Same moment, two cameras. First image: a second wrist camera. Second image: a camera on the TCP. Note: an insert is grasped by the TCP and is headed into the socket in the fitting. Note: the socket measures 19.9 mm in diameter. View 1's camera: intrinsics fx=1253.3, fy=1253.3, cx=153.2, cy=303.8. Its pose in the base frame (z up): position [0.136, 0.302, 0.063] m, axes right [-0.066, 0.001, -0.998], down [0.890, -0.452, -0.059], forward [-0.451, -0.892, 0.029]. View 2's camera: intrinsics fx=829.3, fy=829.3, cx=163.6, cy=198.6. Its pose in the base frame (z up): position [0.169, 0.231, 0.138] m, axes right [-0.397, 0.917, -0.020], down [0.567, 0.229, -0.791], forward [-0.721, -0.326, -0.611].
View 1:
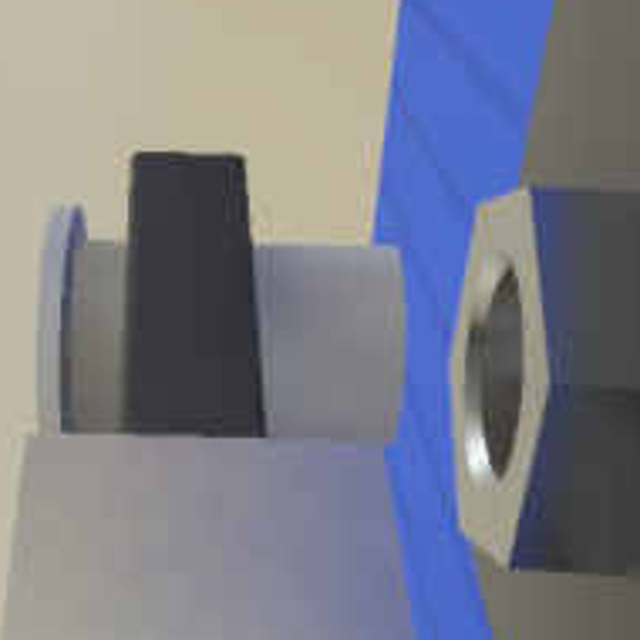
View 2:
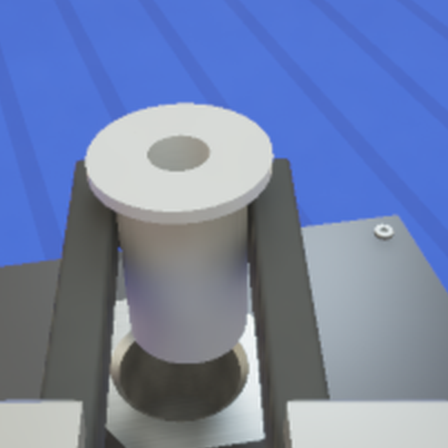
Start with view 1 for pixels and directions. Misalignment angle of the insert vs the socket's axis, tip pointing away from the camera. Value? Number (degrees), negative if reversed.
-1

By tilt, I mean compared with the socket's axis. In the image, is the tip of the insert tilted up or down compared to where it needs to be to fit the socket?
up
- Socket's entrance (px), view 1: (491, 371)
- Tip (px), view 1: (390, 345)
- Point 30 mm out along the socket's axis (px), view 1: (168, 352)
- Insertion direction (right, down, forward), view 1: [1.00, 0.06, -0.03]
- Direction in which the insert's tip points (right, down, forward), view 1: [1.00, 0.03, -0.05]
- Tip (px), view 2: (188, 318)
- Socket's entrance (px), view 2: (179, 364)
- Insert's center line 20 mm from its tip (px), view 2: (182, 219)
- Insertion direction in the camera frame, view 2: [0.02, 0.79, 0.61]
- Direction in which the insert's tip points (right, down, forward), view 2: [0.06, 0.79, 0.61]
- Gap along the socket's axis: 9.4 mm
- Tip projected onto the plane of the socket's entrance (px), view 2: (188, 358)
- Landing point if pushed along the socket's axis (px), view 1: (492, 351)
